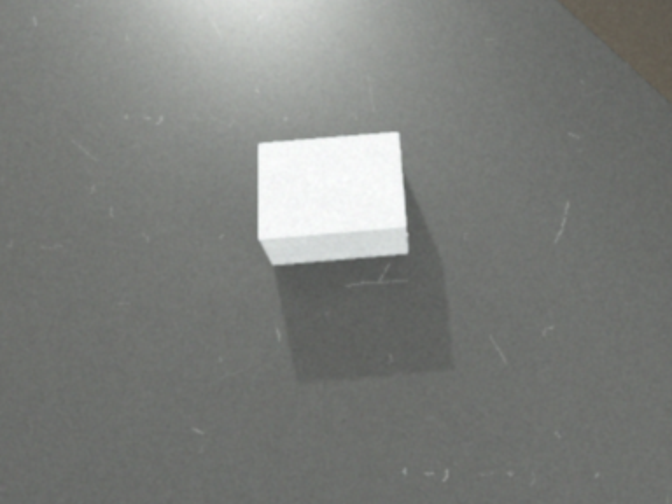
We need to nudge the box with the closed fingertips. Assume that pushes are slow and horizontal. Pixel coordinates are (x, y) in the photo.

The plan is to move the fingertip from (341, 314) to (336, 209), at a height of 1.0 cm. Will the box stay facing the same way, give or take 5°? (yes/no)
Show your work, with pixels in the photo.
In the photo, it goes mostly up.
The center of mass is at (334, 199). Projected to the push's height, it's at (336, 207).
The push's line passes through the center of mass.
Pushing up, through the center of mass, slides it with almost no turn.
Answer: yes
